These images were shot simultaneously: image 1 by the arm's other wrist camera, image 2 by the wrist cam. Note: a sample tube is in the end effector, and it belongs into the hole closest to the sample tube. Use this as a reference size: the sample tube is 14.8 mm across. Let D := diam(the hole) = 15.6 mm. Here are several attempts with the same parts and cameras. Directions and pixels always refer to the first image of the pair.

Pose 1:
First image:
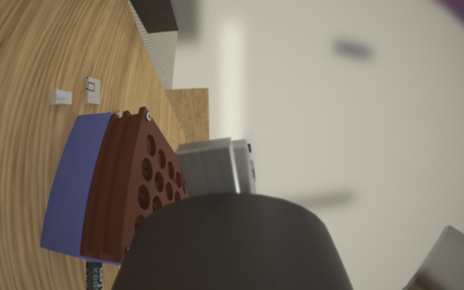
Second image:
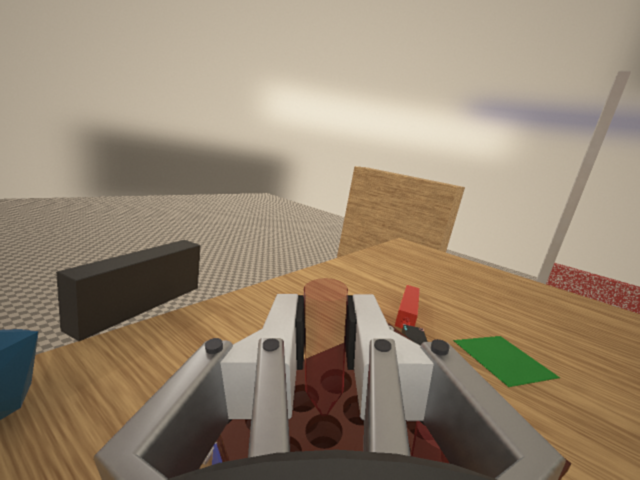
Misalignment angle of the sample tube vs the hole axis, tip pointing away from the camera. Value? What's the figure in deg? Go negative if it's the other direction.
0

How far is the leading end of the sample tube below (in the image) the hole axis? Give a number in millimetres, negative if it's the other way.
0.0

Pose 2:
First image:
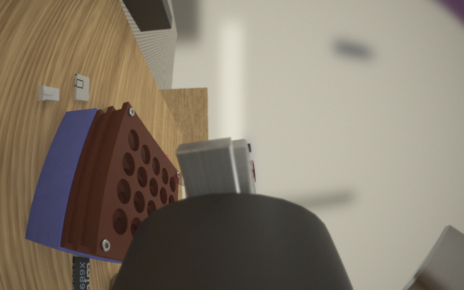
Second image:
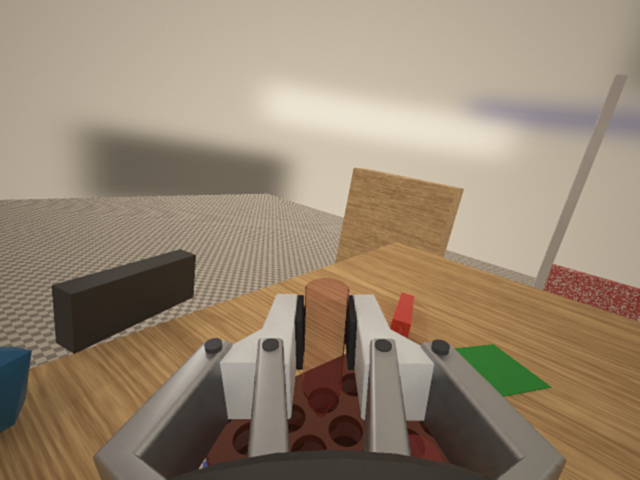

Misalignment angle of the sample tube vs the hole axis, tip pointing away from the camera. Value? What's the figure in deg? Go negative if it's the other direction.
-2

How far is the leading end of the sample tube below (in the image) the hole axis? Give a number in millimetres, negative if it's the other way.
3.8

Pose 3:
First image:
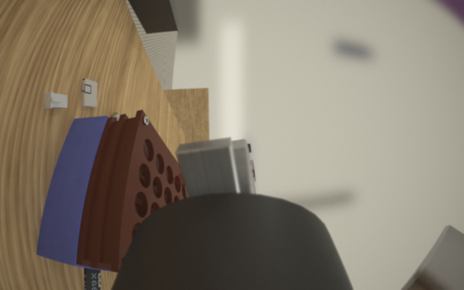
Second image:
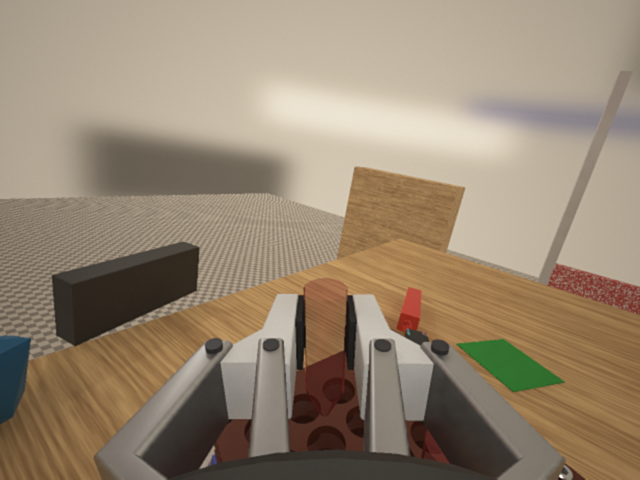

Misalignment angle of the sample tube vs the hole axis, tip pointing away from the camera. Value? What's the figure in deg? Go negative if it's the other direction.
0

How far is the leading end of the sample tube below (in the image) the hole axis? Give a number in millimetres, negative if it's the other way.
-3.6

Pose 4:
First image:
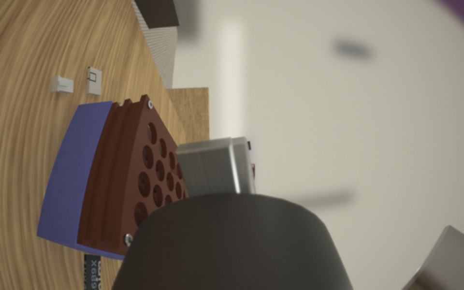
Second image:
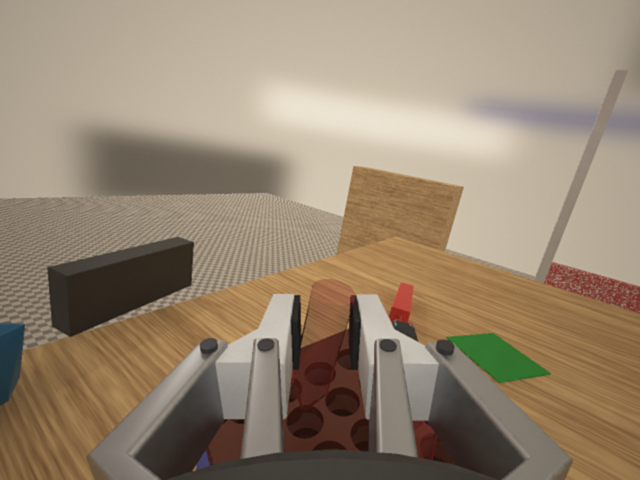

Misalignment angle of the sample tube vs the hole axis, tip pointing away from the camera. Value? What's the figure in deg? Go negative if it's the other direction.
-3

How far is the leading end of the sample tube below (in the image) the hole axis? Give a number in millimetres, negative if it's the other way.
0.0
